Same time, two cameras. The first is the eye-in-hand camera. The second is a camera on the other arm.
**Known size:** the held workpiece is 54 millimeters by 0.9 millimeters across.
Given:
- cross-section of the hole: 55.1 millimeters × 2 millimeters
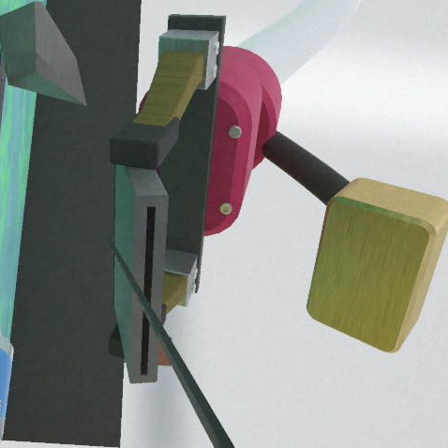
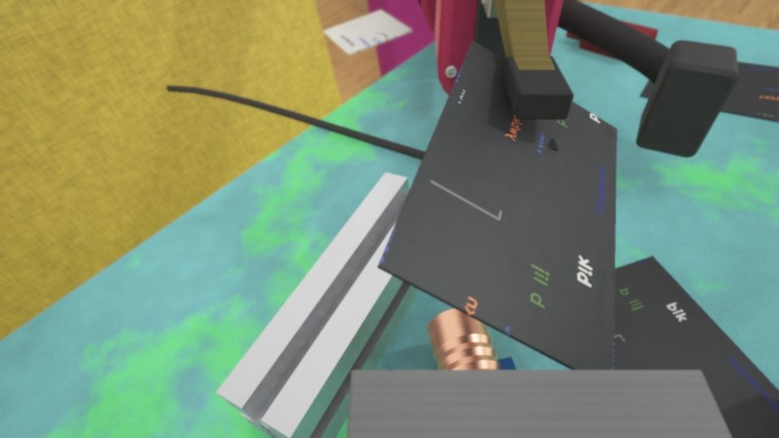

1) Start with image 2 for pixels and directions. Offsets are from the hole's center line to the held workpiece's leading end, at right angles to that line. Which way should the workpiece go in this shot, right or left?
It should go right.
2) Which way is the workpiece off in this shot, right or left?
It's off to the left.
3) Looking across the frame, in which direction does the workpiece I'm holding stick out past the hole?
To the left.
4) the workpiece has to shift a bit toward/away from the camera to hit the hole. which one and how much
away, 1 mm
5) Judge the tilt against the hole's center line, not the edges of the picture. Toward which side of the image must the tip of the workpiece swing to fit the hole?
Right
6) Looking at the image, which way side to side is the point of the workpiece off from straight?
Left
